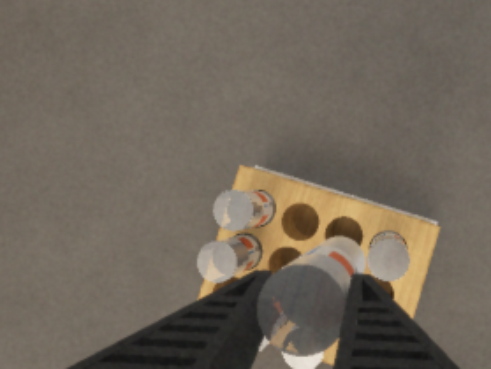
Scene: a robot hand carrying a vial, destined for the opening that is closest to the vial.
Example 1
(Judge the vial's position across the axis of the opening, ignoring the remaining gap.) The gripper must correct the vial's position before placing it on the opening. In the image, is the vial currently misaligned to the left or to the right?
To the right
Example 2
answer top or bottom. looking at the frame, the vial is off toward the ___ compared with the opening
bottom
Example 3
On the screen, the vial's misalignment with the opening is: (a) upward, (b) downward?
(b) downward
